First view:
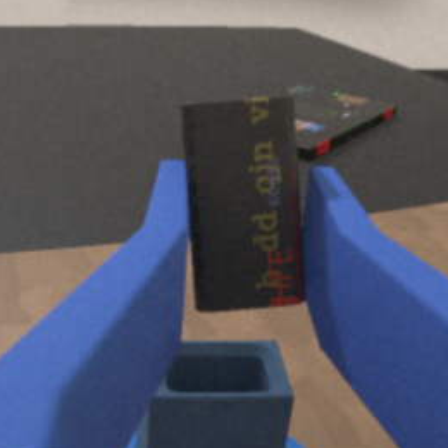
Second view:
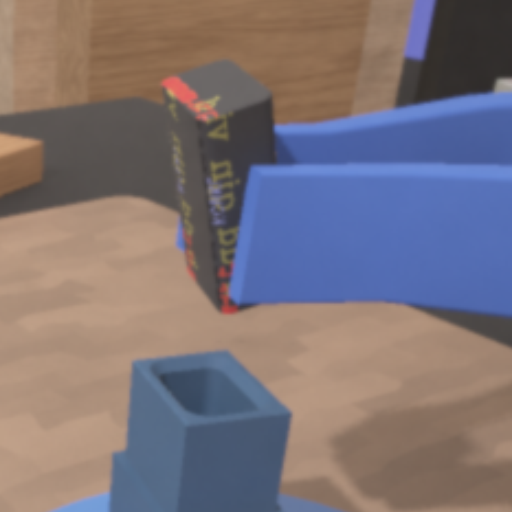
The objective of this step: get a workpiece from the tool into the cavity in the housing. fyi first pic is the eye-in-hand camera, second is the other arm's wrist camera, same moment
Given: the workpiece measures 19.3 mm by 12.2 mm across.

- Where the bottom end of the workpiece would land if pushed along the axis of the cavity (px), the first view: [239, 380]
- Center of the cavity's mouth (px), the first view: [217, 366]
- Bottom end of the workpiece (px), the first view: [248, 300]
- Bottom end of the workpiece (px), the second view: [234, 281]
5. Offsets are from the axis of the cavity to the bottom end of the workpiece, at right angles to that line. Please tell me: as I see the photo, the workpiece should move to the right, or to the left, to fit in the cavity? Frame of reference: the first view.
To the left
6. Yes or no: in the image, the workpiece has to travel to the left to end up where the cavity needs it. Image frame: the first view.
Yes
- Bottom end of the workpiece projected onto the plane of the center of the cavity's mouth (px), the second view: [223, 372]
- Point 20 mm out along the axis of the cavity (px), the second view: [220, 280]
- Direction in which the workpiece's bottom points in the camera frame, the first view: [0.07, 1.00, -0.01]
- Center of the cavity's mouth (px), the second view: [208, 383]
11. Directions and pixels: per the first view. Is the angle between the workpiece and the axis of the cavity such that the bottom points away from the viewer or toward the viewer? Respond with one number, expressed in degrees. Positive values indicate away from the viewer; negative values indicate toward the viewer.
-14
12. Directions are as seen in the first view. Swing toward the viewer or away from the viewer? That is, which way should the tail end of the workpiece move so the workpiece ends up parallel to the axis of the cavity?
Toward
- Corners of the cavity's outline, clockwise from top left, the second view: [155, 364], [218, 357], [265, 404], [197, 412]
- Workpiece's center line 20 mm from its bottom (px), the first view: [241, 190]
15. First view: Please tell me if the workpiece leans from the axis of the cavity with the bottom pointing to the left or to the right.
Right
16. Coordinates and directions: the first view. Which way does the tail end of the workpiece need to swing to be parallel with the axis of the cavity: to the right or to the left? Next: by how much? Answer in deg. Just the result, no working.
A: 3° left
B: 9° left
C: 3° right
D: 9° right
D
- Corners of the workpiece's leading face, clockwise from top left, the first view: [193, 296], [296, 287], [307, 304], [195, 314]
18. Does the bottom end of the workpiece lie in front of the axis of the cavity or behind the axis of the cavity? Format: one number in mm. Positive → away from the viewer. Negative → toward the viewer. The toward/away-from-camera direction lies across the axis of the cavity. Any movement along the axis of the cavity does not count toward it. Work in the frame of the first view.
-3.9
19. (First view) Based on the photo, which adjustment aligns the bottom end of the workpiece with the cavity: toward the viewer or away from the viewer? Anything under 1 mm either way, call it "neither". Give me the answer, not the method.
Away
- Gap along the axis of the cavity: 18.1 mm
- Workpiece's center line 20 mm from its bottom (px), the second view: [224, 179]
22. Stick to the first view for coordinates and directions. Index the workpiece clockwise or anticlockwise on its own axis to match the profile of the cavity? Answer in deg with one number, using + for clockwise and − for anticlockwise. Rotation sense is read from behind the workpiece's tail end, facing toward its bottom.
-2
